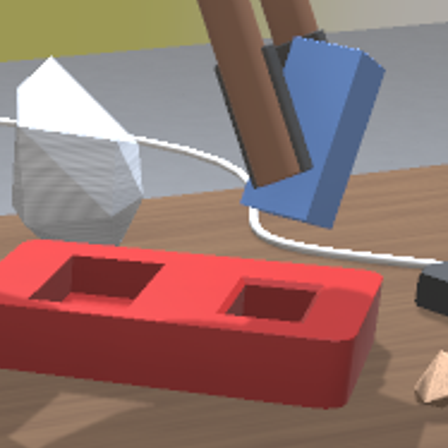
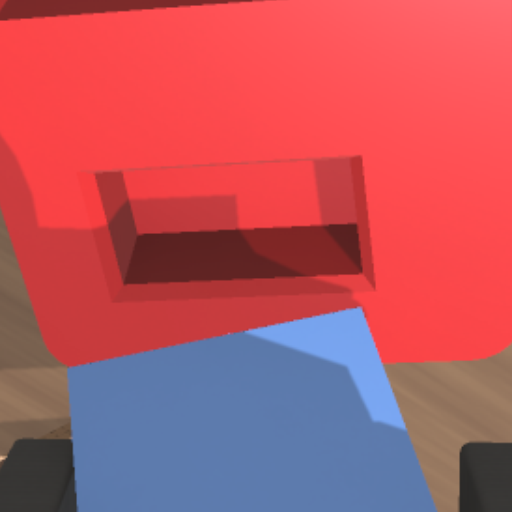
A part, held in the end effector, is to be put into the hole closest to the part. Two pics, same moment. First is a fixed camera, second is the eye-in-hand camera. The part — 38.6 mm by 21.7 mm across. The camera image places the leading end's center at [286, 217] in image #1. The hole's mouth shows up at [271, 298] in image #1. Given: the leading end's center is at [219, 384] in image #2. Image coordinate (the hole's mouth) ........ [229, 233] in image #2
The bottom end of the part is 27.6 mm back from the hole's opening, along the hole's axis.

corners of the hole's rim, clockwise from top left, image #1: [246, 278], [318, 285], [298, 320], [222, 312]
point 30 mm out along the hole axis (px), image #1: [281, 210]
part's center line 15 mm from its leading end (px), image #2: [243, 493]
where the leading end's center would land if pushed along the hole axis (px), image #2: [240, 240]
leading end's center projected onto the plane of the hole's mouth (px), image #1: [277, 298]
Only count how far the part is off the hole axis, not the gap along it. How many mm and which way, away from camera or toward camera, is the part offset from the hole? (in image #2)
1.2 mm away from the camera.
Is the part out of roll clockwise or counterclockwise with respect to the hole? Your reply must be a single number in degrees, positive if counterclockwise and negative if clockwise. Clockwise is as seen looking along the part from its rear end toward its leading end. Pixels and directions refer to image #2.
-8
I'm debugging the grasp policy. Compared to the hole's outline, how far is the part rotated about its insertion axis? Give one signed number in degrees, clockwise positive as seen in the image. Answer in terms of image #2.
8°
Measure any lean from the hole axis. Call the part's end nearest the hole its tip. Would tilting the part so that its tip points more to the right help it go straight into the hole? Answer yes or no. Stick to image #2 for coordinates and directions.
yes
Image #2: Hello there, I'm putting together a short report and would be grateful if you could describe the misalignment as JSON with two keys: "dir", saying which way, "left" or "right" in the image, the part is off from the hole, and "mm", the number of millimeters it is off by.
{"dir": "right", "mm": 2.0}
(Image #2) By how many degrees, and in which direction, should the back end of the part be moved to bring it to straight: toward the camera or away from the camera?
5°, toward the camera
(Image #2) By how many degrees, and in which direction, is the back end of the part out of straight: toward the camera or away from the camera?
5°, away from the camera
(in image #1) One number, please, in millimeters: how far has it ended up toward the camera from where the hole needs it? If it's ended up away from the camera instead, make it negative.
-1.3 mm
